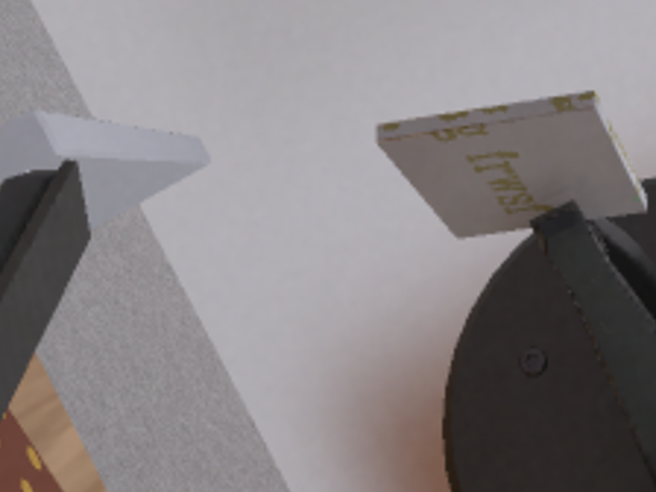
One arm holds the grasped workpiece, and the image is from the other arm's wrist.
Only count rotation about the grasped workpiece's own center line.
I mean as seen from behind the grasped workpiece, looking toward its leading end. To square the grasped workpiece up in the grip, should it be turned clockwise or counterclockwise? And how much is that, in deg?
19° clockwise
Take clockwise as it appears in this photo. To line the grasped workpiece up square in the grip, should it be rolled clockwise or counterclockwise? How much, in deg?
19° counterclockwise
